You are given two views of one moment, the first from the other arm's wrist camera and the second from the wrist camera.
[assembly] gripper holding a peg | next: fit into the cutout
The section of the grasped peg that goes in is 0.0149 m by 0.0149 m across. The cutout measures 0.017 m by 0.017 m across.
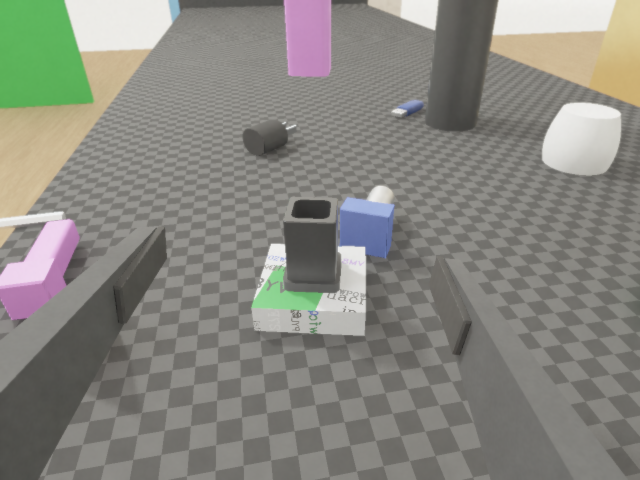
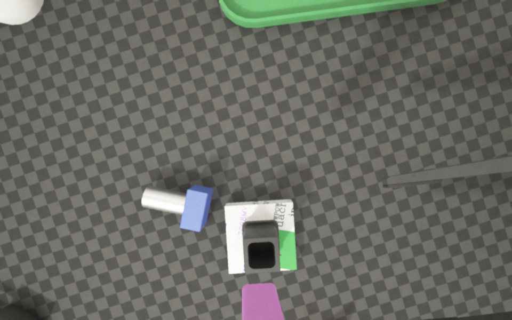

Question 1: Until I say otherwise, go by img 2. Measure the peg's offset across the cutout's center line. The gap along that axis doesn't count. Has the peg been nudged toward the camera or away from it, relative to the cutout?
Toward it
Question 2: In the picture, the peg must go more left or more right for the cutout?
More right
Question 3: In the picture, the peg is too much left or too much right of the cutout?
Too much left
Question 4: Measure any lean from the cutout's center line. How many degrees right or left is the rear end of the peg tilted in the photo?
3° right.
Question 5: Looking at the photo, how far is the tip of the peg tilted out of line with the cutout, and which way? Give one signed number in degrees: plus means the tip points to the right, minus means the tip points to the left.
-3°
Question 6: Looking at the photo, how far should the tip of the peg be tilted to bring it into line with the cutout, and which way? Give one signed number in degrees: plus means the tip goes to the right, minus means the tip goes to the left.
3°
